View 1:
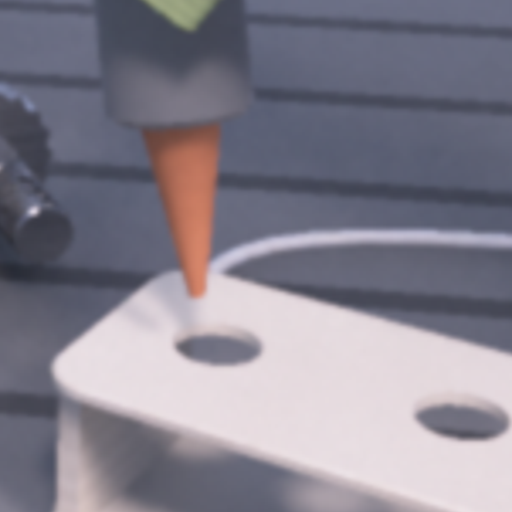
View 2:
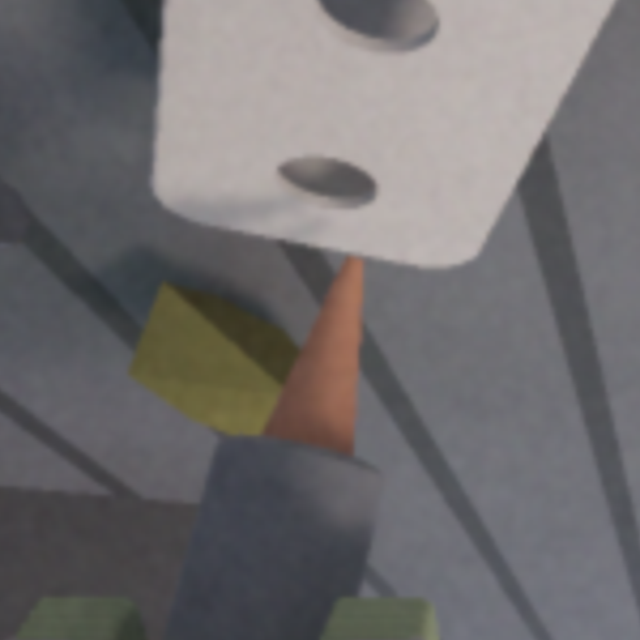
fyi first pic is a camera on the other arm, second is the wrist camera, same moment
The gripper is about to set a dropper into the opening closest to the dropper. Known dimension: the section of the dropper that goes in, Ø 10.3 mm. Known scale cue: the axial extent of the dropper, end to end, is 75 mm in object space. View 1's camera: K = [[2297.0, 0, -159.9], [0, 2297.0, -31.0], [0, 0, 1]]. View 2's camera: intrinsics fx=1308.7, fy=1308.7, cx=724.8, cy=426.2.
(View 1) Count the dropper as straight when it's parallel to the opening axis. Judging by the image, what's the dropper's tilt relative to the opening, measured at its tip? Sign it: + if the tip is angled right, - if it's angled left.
8°

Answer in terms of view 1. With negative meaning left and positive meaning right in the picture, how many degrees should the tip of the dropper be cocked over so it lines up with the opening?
-8°

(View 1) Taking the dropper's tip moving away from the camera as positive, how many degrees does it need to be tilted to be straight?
10°

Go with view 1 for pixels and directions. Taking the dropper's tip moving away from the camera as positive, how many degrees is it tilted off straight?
-10°

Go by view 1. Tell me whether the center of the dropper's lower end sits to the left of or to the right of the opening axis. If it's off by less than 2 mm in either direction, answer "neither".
left

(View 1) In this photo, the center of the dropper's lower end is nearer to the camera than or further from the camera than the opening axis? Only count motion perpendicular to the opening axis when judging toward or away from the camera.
nearer

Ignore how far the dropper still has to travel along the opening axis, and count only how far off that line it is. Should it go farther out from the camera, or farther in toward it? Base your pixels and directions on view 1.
Farther out from the camera, 3.2 mm.

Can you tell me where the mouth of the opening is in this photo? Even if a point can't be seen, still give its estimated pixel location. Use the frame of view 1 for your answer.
(217, 344)

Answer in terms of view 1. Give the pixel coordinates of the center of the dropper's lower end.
(197, 295)

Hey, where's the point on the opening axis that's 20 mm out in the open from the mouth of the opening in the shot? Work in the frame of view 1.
(225, 200)

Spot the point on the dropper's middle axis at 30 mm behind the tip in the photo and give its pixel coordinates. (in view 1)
(174, 58)

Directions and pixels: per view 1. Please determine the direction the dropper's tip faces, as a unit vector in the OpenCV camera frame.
[0.11, 0.98, 0.13]

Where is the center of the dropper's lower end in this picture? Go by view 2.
(354, 259)

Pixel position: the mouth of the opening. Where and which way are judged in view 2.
(327, 184)

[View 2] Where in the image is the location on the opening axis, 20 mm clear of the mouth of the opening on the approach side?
(306, 342)

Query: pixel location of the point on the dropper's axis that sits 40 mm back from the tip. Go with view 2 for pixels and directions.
(265, 608)

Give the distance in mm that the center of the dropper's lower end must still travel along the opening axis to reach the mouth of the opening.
8.3 mm

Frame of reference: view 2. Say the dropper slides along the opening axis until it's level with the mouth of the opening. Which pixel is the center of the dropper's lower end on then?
(362, 196)

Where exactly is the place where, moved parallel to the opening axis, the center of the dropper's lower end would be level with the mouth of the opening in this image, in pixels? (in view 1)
(194, 354)
